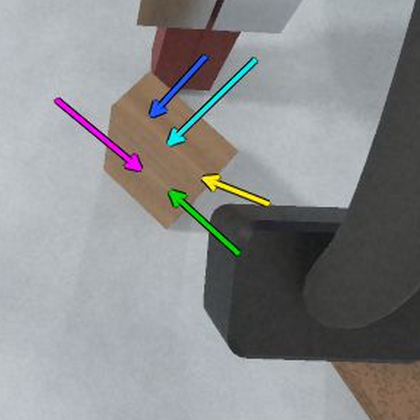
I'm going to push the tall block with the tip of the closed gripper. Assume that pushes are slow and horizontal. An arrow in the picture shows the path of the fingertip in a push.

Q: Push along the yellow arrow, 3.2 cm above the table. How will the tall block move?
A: It slides along with almost no turn.
